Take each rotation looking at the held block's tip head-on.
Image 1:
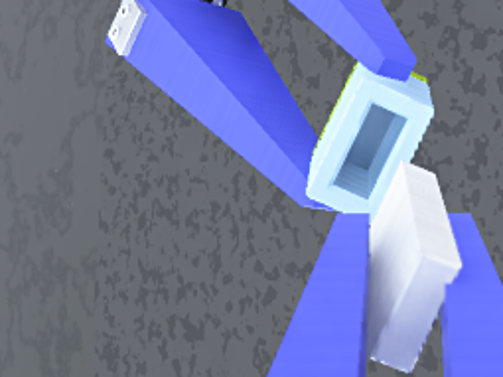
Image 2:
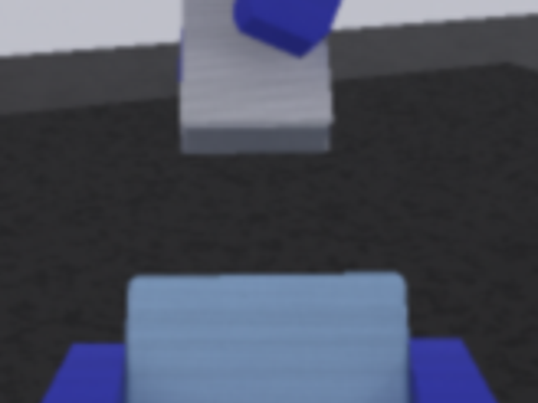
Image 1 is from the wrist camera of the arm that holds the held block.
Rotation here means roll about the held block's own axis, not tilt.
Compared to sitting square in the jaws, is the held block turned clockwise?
no
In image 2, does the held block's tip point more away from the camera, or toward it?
toward
